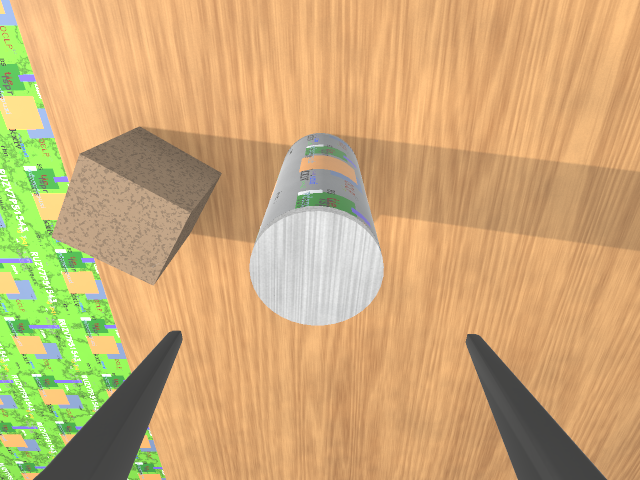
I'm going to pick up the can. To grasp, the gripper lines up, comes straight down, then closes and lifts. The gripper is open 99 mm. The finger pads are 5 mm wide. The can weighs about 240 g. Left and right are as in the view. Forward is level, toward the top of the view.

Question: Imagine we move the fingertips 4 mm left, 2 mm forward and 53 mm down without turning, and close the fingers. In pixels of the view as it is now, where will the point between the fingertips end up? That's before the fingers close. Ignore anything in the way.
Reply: (315, 255)

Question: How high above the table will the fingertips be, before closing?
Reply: 106 mm

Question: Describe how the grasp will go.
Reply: It's held firmly, and lifts cleanly.

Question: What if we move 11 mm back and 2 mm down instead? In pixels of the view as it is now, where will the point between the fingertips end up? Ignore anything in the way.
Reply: (323, 356)

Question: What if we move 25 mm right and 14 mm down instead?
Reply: (389, 311)
